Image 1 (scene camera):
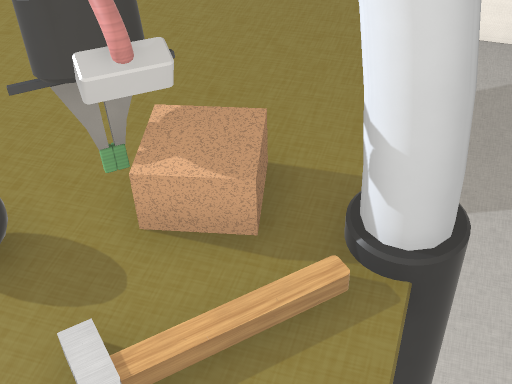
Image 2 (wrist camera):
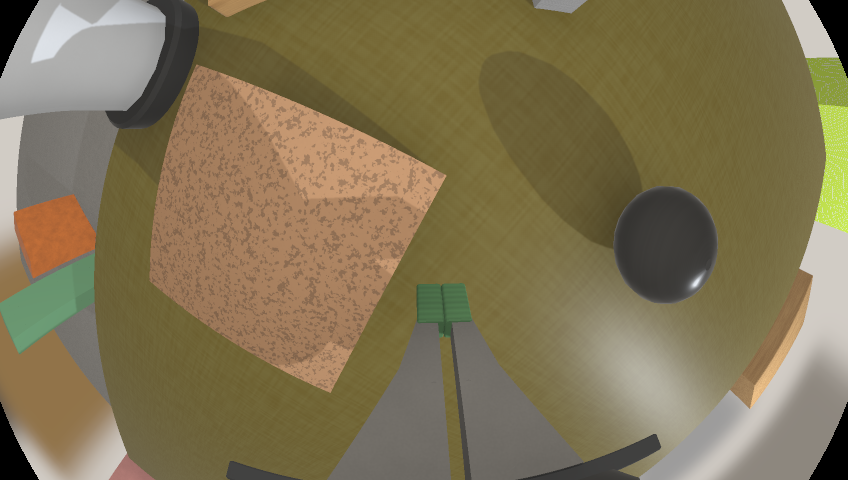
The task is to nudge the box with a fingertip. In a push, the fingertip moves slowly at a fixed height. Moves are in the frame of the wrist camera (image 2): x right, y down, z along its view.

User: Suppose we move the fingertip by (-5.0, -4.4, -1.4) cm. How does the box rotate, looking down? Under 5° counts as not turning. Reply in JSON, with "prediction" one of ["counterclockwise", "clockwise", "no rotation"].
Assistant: {"prediction": "counterclockwise"}
